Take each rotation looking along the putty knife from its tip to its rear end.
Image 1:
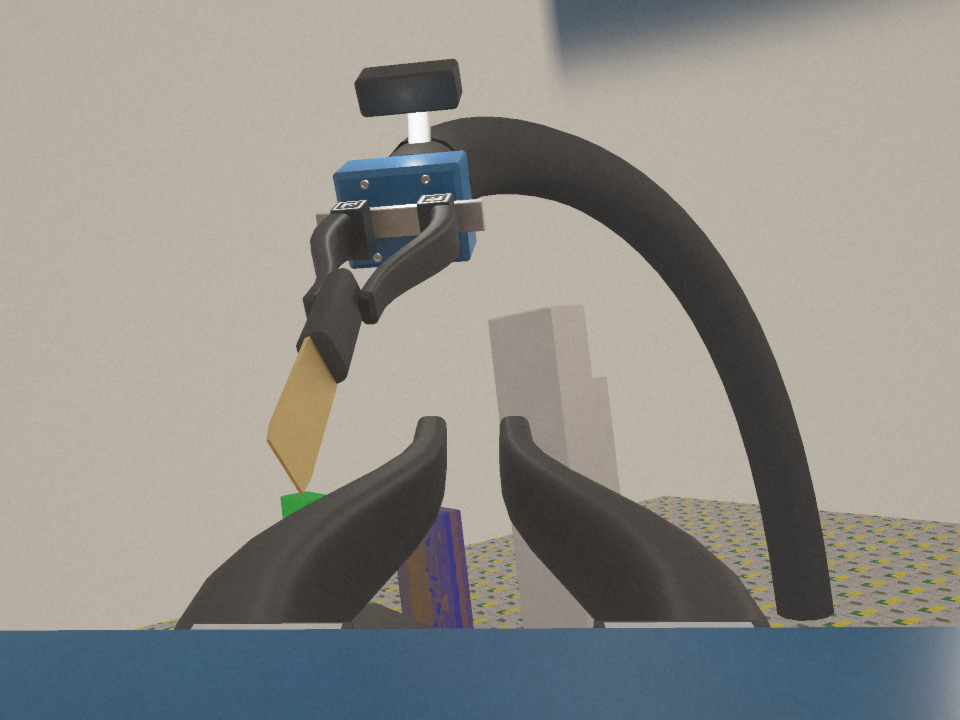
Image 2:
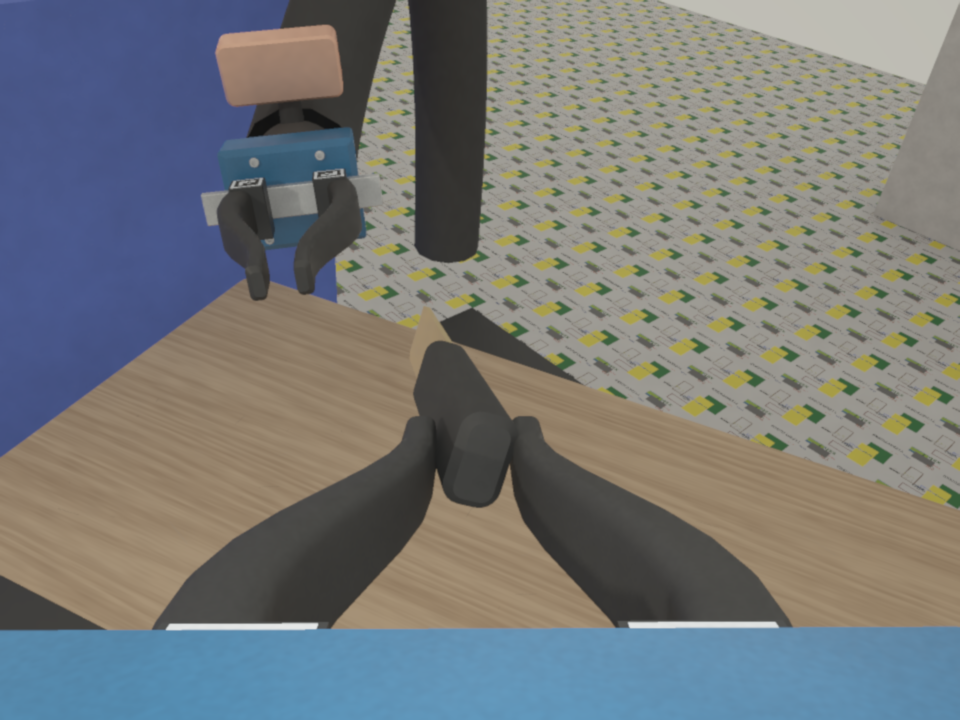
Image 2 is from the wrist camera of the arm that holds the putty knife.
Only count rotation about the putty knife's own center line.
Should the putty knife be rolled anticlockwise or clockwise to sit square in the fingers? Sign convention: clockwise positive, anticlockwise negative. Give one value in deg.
+17

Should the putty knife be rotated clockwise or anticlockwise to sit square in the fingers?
clockwise

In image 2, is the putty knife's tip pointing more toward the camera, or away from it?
away
